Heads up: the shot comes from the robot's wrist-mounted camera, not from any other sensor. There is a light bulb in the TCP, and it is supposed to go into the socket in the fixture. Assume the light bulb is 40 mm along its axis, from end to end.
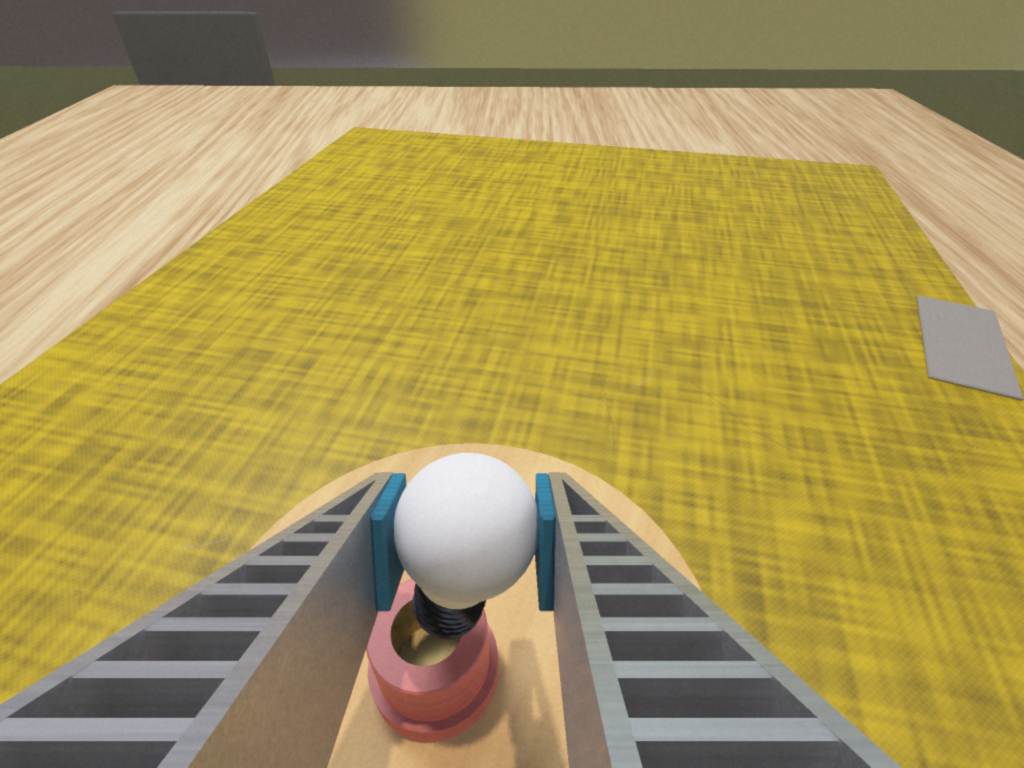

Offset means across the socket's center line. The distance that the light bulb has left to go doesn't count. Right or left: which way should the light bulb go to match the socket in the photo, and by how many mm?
Left, 4.9 mm

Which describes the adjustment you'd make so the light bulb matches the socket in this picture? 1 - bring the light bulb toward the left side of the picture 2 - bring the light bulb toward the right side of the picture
1

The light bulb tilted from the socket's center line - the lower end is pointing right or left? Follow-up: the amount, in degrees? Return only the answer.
10° left

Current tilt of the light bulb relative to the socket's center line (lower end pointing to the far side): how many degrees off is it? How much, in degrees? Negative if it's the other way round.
5

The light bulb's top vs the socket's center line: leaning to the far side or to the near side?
Near side
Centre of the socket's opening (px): x=426, y=628
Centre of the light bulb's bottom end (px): x=447, y=605
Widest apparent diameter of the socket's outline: 76 px
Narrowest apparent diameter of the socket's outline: 67 px
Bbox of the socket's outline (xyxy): [390, 594, 462, 666]
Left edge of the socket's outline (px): x=390, y=638
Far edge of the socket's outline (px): x=421, y=596
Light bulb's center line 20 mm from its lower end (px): x=460, y=553
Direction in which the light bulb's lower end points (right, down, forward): [-0.19, 0.71, 0.68]
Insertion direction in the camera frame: [0.00, 0.75, 0.66]
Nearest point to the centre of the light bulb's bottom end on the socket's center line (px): x=421, y=605
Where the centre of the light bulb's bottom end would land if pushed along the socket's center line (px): x=451, y=628
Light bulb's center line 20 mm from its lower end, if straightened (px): x=438, y=548
